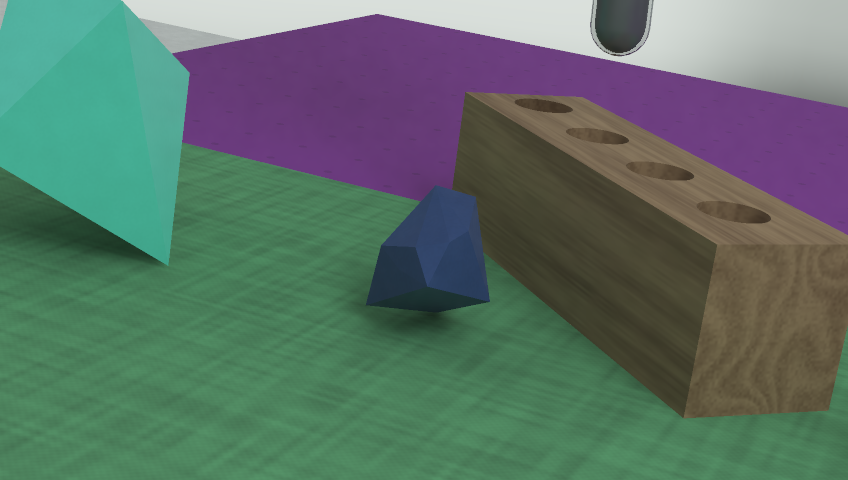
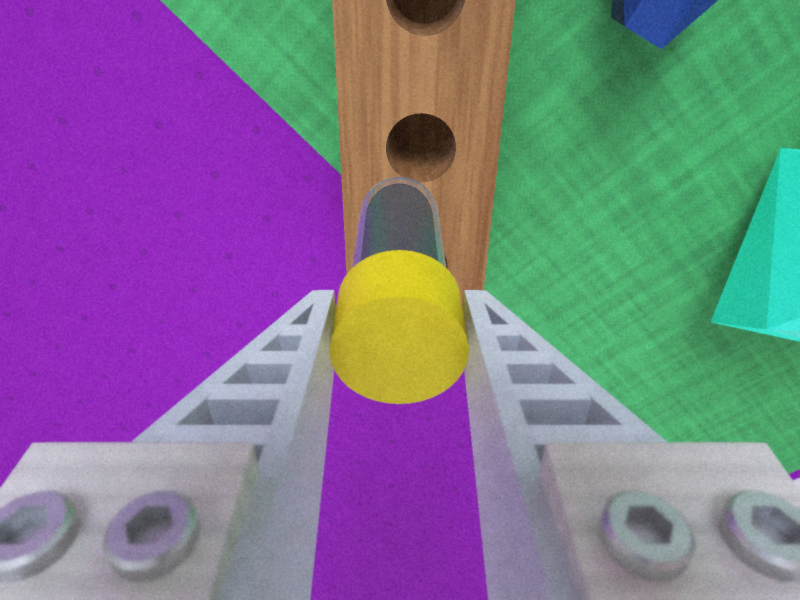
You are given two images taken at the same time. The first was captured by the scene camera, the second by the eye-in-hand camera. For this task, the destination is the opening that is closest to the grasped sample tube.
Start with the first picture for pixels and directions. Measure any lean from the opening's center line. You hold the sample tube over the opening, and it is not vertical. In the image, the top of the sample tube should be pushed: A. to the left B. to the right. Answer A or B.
B

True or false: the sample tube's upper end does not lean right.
true

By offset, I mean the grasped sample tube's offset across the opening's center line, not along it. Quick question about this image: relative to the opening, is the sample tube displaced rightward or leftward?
It's displaced rightward.

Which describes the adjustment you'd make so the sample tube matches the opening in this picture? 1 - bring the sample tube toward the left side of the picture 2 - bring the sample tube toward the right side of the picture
1

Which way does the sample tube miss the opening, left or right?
right

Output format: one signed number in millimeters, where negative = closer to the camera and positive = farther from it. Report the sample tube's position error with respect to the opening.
6
